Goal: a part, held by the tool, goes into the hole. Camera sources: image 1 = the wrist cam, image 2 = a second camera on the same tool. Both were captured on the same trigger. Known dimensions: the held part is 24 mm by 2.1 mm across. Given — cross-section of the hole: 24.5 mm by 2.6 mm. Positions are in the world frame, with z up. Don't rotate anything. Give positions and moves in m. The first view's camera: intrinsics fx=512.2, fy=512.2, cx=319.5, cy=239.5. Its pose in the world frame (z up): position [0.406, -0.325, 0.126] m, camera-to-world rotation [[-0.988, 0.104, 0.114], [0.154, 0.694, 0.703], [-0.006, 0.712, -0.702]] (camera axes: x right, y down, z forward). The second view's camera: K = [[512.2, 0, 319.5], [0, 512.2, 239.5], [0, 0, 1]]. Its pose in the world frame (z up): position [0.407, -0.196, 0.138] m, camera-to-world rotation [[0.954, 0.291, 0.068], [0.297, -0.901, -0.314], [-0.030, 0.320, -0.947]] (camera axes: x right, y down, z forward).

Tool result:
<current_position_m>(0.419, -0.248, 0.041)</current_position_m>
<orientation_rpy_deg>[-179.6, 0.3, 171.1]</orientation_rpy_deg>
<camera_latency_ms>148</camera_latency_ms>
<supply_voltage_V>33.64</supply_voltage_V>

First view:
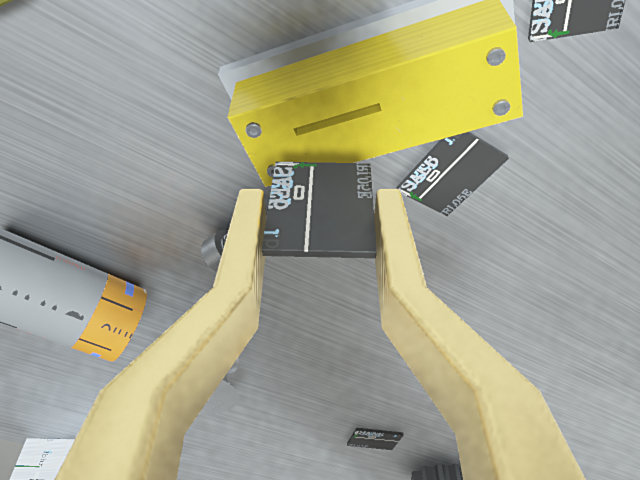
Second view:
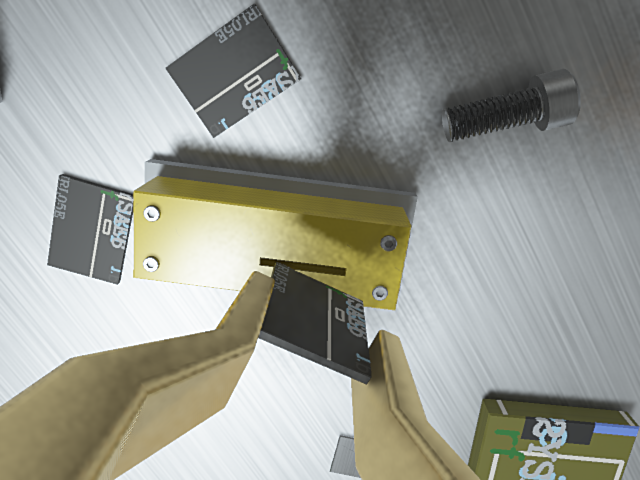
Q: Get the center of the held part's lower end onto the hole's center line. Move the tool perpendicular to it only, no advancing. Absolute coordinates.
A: (0.415, -0.251, 0.041)
